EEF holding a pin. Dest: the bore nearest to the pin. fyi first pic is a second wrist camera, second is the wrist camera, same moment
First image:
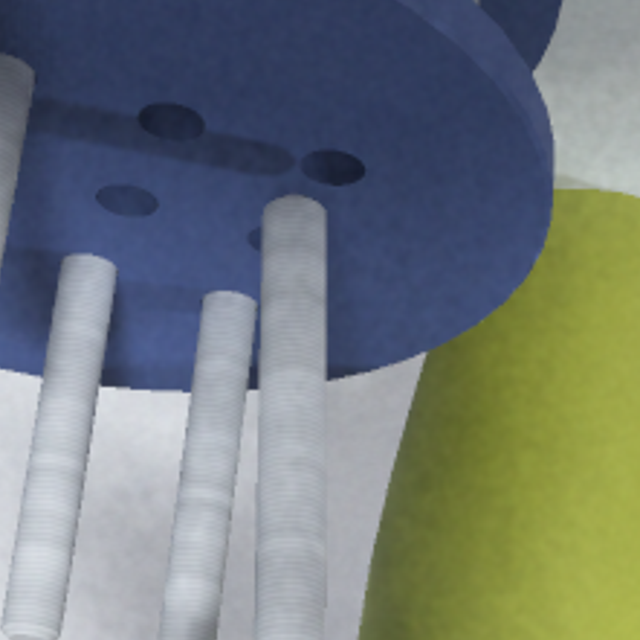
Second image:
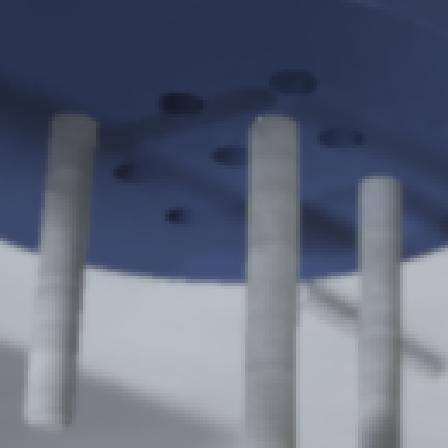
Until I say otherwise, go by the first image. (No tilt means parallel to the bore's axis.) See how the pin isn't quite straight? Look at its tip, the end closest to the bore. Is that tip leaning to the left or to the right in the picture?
Left
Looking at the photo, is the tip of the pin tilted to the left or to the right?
To the left.
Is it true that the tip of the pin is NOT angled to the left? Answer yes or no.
no
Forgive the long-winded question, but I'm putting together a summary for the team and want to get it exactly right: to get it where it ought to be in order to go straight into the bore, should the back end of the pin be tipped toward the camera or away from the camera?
Away
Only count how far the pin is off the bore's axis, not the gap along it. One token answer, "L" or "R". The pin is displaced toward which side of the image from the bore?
L
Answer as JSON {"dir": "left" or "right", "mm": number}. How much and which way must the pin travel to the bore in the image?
{"dir": "right", "mm": 2.4}
